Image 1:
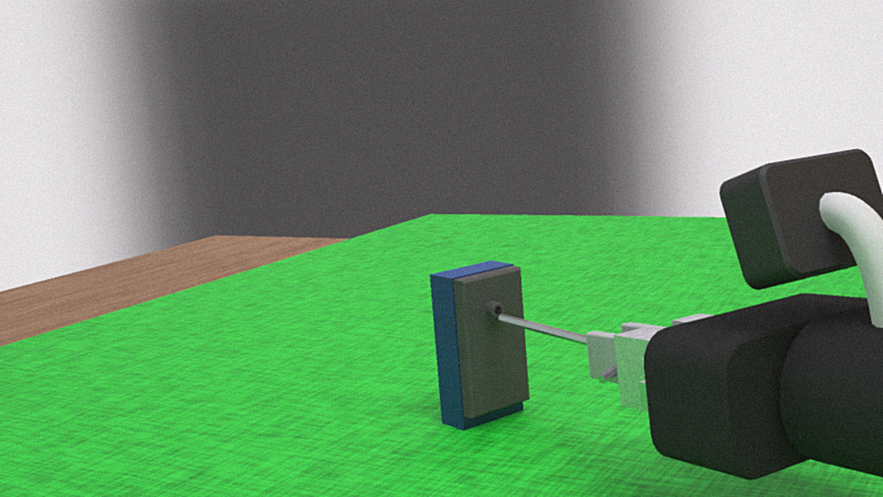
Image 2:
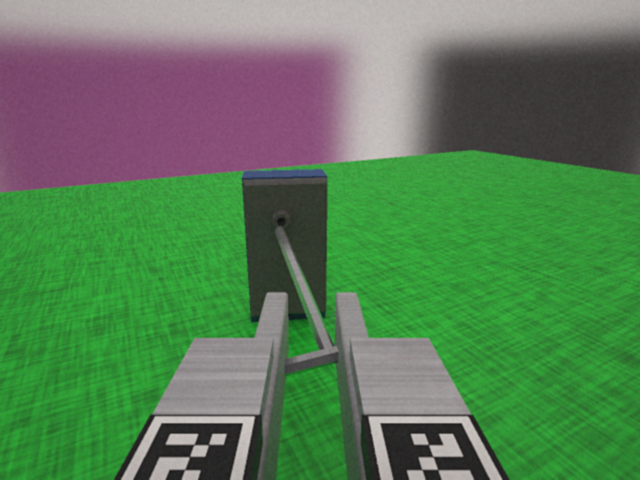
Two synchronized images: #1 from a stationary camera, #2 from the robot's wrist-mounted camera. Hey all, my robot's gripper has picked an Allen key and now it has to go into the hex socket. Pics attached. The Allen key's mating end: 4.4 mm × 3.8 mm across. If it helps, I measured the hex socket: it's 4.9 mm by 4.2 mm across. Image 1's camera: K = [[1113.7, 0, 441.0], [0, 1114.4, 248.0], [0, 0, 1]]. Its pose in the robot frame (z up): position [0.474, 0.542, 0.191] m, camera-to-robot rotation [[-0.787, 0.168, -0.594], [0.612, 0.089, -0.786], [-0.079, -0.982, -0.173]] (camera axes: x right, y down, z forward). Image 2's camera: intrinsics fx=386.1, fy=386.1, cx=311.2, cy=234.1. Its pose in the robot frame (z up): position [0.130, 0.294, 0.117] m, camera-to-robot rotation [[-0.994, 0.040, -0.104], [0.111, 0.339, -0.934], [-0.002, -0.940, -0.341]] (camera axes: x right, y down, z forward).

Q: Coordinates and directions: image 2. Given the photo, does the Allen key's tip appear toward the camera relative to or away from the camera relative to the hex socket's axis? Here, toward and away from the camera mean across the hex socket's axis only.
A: Away
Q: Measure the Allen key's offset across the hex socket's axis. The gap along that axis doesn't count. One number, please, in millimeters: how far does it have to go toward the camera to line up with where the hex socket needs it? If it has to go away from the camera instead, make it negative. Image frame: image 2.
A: +3.1 mm
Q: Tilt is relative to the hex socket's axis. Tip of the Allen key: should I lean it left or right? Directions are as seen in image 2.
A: Right.
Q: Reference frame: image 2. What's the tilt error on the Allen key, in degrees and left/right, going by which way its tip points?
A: 6.9° left
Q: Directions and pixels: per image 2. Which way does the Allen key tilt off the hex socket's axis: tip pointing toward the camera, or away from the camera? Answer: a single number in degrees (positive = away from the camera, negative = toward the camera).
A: -5.7
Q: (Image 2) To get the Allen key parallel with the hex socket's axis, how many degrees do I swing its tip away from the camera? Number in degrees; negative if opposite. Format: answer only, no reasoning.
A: 5.7
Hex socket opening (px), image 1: (498,310)
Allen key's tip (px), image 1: (500,317)
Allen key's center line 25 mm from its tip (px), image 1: (539,328)
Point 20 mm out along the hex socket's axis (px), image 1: (525,315)
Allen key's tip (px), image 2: (279,230)
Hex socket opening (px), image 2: (281,221)
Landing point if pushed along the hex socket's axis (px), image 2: (279,228)
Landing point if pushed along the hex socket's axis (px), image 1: (496,317)
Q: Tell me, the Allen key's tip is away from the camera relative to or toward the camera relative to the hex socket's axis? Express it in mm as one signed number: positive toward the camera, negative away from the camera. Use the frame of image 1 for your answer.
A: 0.0
